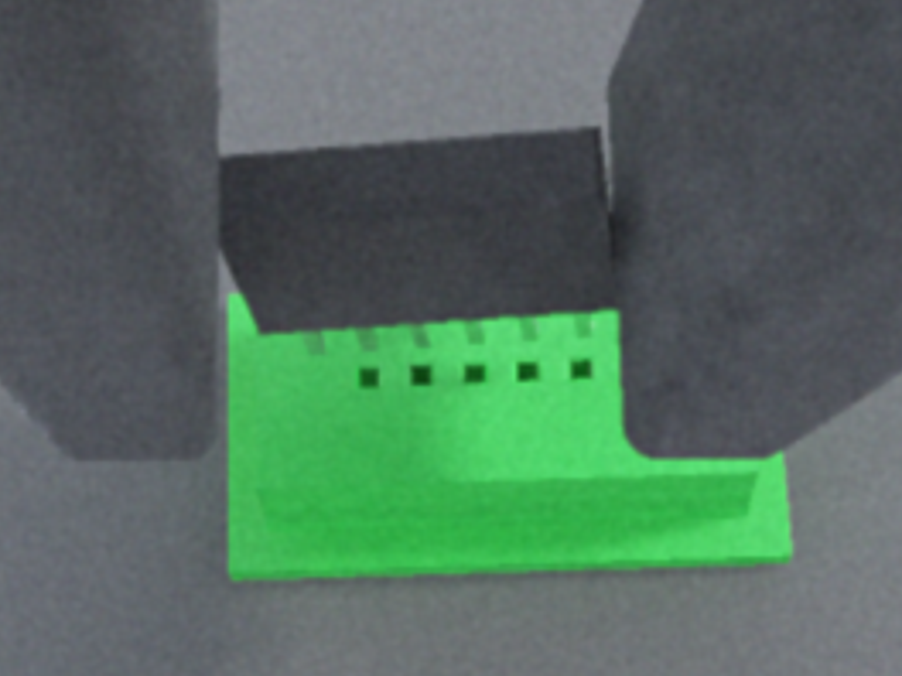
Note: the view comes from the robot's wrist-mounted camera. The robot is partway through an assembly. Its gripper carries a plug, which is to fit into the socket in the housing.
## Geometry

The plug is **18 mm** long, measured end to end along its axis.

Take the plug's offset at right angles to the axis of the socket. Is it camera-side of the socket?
No.
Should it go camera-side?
Yes.
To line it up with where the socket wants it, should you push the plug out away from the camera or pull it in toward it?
Pull in
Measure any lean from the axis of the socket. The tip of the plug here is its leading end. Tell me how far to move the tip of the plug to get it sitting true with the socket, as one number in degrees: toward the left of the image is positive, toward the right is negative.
4.5°
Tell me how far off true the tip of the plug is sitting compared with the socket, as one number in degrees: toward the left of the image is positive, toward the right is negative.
-4.5°
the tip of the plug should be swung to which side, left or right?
left
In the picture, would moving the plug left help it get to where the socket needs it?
No
